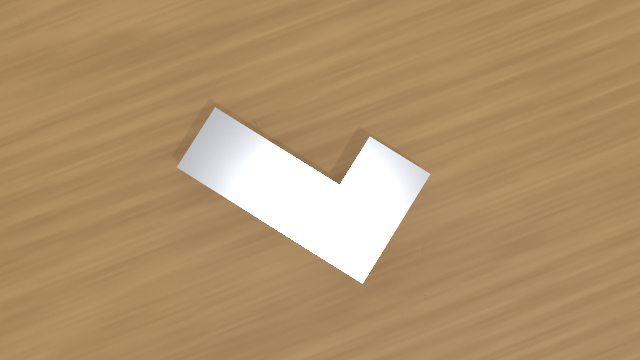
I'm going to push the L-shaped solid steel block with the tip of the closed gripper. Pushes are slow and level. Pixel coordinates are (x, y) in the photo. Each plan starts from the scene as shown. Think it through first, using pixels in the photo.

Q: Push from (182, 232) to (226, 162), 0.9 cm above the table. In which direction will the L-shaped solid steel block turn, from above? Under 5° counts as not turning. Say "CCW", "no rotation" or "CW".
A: Center of mass: (308, 192)
Looking along the push, its line passes 2.9 cm left of the center of mass.
Pushing on the left turns it clockwise.
Answer: CW

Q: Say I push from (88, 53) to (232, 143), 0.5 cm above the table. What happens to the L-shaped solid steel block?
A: Center of mass: (308, 192)
Looking along the push, its line passes 0.1 cm left of the center of mass.
That leaves almost no lever to turn it.
Answer: It slides along with almost no turn.
